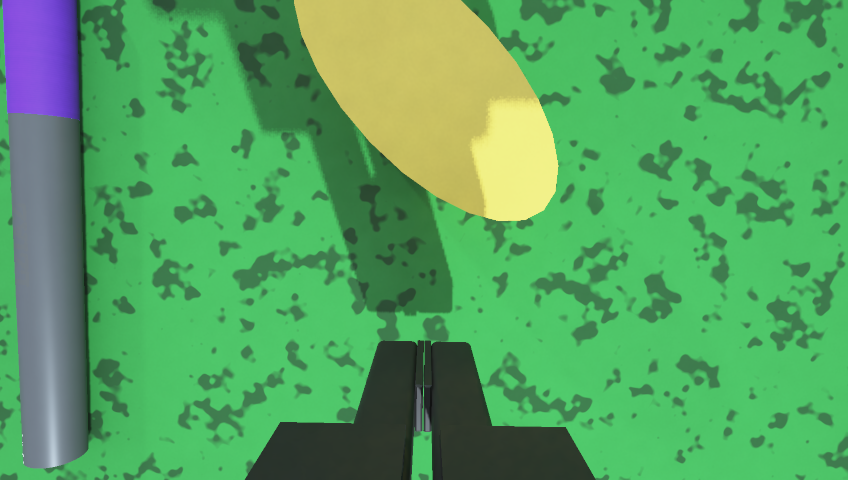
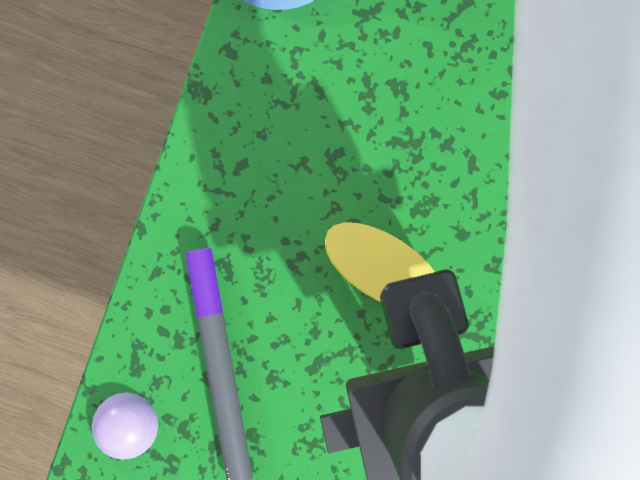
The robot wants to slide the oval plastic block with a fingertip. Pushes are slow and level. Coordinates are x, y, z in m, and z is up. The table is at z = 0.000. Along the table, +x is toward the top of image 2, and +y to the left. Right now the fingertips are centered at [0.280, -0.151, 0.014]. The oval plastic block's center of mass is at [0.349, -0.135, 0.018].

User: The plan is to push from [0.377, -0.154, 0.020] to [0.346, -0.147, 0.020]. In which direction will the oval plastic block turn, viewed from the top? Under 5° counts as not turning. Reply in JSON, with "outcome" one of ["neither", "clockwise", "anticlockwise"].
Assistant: {"outcome": "clockwise"}
